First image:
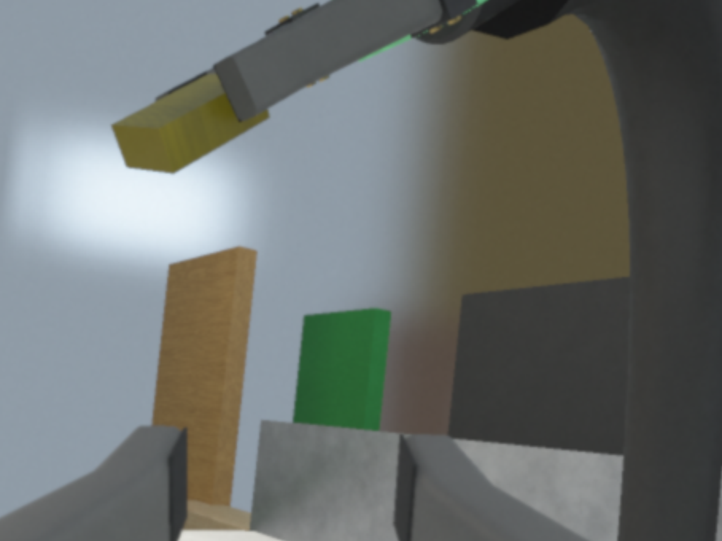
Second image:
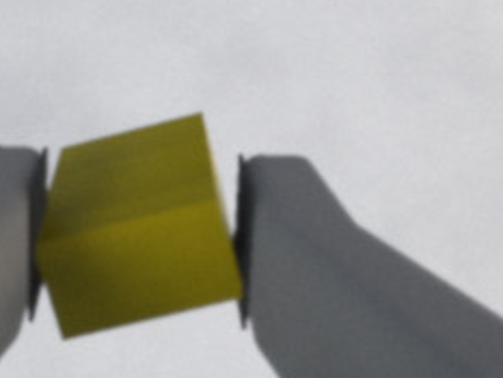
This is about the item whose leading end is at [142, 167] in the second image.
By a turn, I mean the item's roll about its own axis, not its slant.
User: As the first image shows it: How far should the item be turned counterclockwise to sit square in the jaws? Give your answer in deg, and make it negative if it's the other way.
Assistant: +17
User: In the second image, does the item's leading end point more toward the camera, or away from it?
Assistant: away
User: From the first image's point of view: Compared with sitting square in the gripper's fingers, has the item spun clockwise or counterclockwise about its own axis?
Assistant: clockwise
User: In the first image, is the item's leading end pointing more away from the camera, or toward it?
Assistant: toward
